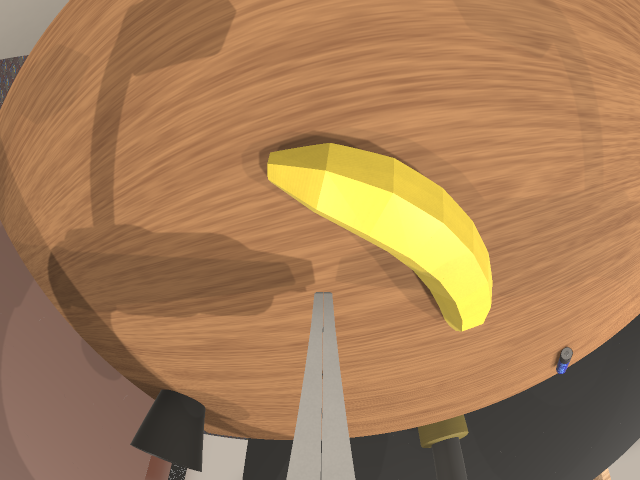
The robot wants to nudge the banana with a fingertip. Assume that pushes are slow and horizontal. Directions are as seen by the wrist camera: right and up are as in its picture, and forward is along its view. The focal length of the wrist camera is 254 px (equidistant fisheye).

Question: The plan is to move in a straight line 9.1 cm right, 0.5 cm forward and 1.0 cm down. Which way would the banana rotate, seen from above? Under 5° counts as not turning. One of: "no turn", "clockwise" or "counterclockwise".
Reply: counterclockwise

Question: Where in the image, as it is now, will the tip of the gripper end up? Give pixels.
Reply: [487, 305]

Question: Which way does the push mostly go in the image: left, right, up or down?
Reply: right

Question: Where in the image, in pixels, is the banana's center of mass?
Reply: [431, 253]

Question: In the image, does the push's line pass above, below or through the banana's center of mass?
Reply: Below it

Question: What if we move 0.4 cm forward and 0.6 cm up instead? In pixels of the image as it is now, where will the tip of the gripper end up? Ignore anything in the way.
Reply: [323, 284]

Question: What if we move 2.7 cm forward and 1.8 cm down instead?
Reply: [322, 318]

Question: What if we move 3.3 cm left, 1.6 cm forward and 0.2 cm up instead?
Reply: [259, 287]
